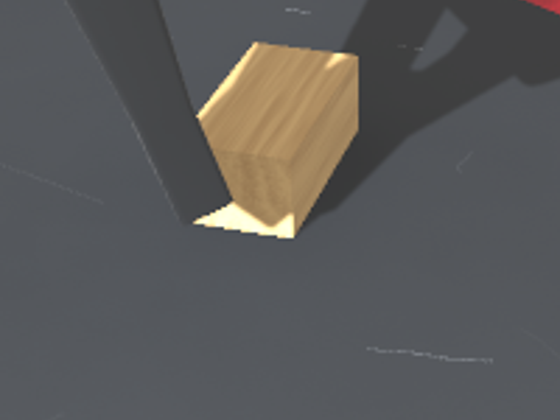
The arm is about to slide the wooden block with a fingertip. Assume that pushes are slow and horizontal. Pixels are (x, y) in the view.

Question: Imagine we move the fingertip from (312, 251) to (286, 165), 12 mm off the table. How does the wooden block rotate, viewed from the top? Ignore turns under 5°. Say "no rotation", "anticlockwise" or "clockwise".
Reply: no rotation
